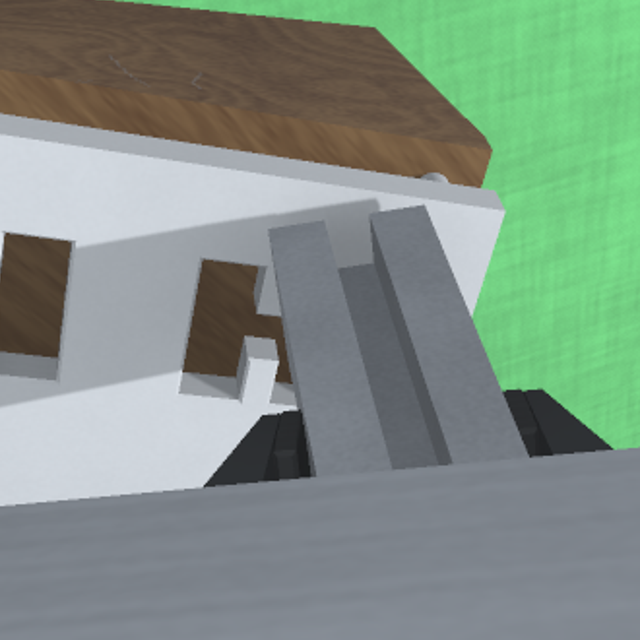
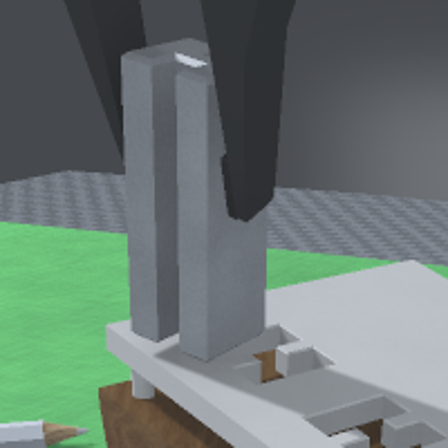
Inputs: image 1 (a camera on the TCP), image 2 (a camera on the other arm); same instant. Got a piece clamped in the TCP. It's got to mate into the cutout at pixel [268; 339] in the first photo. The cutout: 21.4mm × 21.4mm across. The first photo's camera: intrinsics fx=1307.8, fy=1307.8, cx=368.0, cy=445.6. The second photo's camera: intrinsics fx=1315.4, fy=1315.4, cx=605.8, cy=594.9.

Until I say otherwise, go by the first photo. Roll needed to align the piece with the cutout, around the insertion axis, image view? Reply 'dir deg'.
cw 19
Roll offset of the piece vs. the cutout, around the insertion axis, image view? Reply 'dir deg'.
ccw 19
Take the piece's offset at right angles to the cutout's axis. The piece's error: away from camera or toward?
Toward the camera.
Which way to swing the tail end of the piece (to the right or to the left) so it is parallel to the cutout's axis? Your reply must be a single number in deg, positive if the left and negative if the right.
0
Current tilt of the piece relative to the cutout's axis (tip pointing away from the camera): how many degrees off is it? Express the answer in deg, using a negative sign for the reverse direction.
0
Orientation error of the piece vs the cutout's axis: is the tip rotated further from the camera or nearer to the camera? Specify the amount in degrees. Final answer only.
0 degrees
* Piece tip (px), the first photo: (353, 281)
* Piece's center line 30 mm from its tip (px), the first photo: (391, 412)
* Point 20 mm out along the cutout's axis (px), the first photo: (283, 424)
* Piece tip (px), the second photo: (199, 335)
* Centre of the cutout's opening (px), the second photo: (268, 352)
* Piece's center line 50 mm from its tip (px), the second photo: (198, 105)
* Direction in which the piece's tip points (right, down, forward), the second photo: [-0.17, 0.80, 0.58]
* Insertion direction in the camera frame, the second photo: [-0.17, 0.80, 0.58]
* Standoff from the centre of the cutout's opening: 3.1 mm
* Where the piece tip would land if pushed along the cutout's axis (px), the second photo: (199, 348)
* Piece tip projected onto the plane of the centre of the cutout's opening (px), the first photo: (349, 269)
